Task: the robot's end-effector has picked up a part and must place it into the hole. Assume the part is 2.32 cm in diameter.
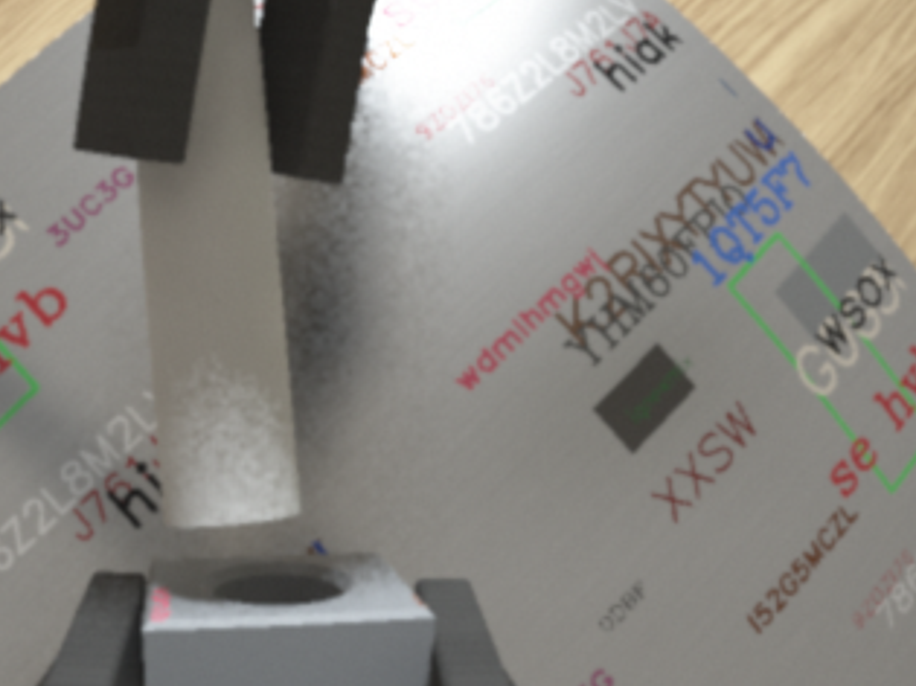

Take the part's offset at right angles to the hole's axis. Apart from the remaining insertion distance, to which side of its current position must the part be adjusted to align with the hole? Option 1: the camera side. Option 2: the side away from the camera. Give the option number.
2

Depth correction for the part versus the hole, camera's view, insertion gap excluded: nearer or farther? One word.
farther

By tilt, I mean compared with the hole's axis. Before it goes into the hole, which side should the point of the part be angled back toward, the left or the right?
It should be angled back toward the left.

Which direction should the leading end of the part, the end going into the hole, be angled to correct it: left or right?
left

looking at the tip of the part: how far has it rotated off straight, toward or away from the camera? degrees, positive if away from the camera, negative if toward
-7°

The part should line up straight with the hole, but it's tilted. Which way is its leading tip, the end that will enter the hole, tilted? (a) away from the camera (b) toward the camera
b

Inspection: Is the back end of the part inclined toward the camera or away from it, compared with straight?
The back end is inclined 7° away from the camera.

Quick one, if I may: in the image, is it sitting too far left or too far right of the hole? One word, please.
left

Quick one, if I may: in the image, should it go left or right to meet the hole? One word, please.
right

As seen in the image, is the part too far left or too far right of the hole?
Too far left
